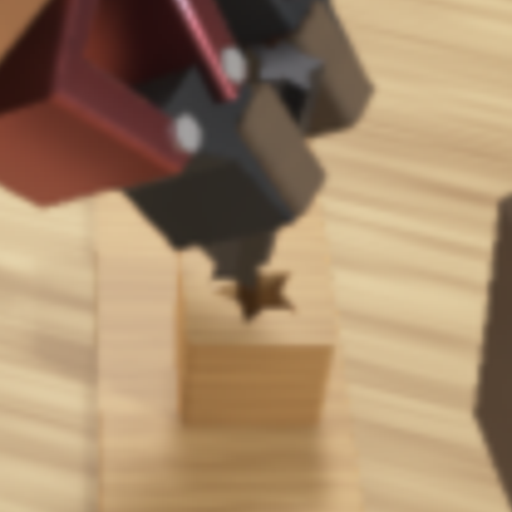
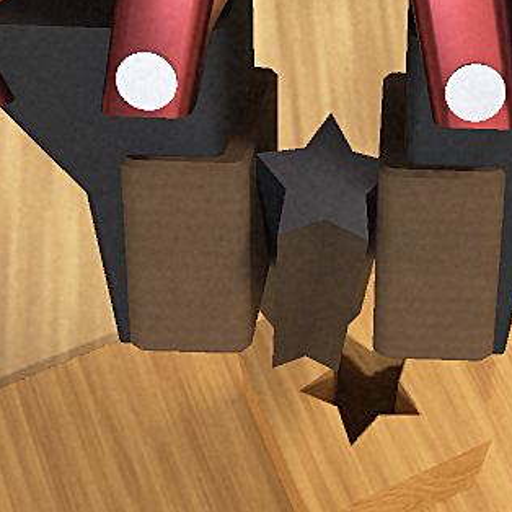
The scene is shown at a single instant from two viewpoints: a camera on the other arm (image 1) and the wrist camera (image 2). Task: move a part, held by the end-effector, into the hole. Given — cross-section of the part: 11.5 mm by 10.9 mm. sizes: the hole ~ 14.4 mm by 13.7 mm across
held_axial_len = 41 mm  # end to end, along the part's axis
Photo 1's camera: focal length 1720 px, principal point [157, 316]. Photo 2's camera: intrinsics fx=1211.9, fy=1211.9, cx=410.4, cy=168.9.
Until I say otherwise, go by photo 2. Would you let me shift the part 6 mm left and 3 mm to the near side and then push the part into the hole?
Not yet. That move goes the wrong way. Swing the part's back end 3.4° left and 5.1° to the far side, pivoting on its bottom. Twist it 26.6° counterclockwise, as seen from its back end. Shift the part 6 mm right and 3 mm to the near side. Then push it straight in.
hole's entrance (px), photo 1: [257, 290]
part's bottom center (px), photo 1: [233, 264]
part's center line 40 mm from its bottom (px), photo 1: [284, 69]
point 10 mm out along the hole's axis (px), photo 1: [262, 249]
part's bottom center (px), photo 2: [307, 326]
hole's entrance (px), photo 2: [363, 383]
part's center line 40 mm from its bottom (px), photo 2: [326, 186]
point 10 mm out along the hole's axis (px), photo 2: [365, 353]
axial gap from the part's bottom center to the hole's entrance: 11 mm
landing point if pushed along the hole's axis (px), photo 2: [309, 361]
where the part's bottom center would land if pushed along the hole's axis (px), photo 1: [228, 311]
